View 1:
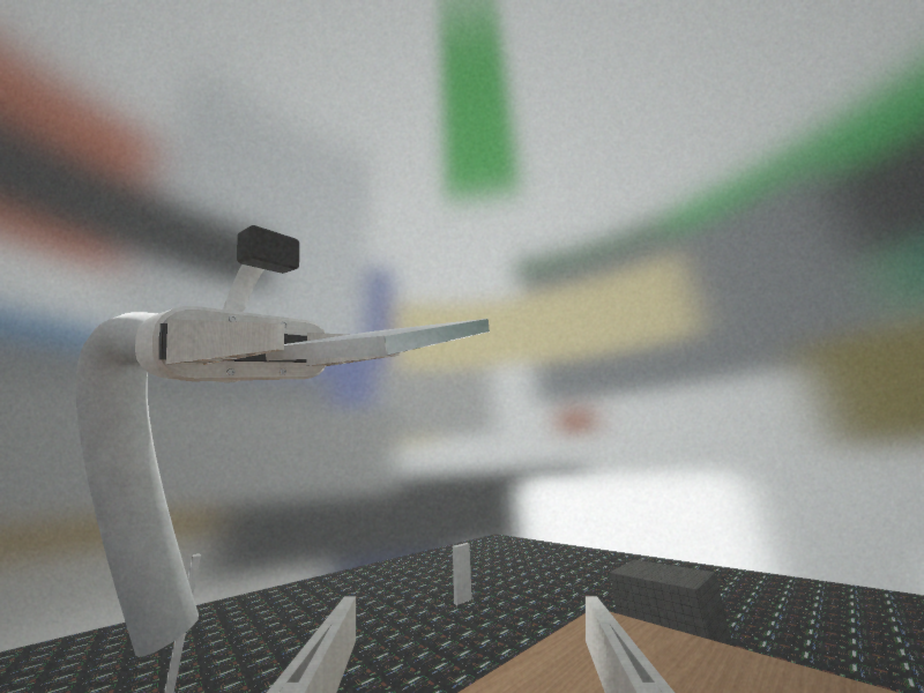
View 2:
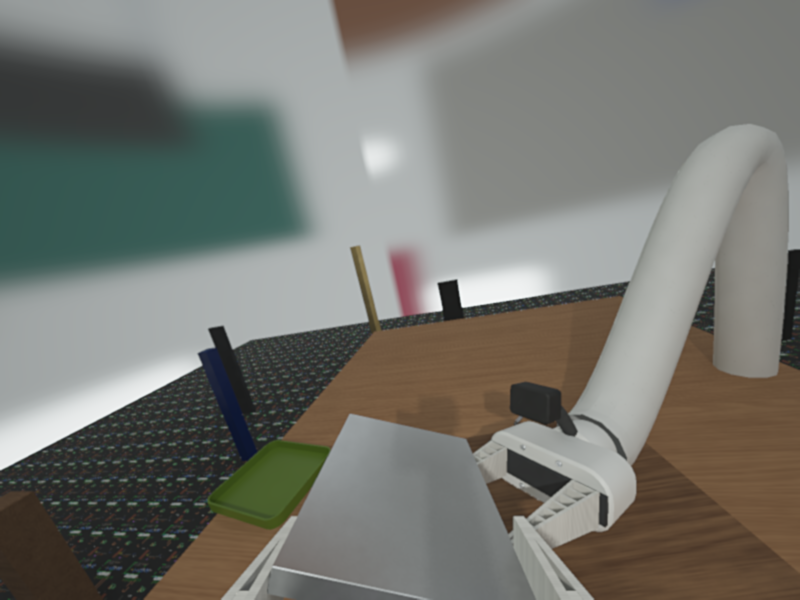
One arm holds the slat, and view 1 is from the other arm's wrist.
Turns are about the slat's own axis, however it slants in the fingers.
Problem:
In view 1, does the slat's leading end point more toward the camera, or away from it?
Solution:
Toward
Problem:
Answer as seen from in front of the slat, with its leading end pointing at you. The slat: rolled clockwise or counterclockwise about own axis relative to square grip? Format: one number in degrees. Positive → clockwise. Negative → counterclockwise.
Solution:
-13
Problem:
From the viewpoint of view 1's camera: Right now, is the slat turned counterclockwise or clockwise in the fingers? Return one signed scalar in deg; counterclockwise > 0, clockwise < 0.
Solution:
13
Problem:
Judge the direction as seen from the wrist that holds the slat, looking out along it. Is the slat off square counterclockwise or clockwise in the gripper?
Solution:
Clockwise
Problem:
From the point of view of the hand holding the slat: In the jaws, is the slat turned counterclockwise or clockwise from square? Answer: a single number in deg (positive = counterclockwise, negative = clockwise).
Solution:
-13
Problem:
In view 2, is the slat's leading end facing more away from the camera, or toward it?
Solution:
Away
